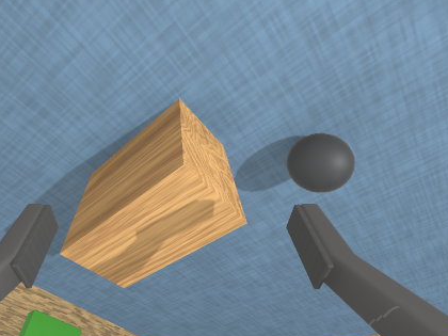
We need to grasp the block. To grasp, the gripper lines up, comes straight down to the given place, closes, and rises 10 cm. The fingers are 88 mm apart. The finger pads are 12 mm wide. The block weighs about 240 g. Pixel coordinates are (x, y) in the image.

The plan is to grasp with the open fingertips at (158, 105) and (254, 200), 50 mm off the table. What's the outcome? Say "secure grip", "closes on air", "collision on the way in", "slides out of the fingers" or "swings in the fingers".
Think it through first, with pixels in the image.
Way in: clear.
The fingers overlap it by 28 mm from their tips.
Width at the pads: 51 mm
Once gripped, the pads press on it head-on.
Weight: about 240 g
Center of mass: (152, 192), 48 mm horizontally from the middle of where it's gripped
The pads can hold that.
Answer: secure grip
